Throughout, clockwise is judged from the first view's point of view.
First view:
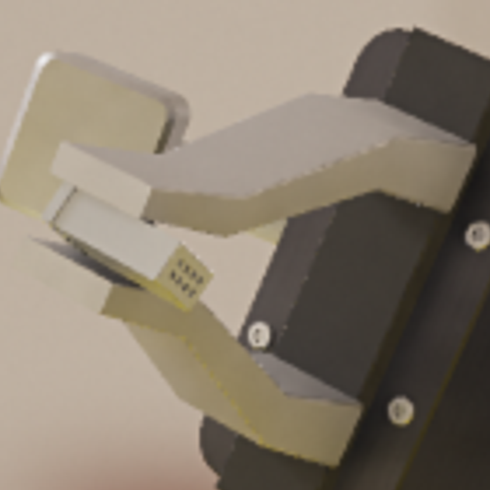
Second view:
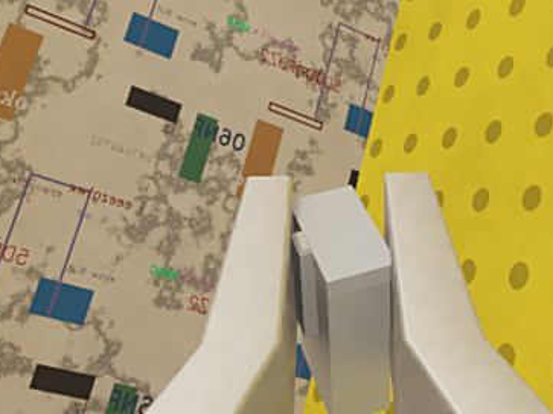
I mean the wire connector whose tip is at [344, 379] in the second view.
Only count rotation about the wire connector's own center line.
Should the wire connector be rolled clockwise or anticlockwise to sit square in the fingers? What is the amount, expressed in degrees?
Anticlockwise, 18.6 degrees
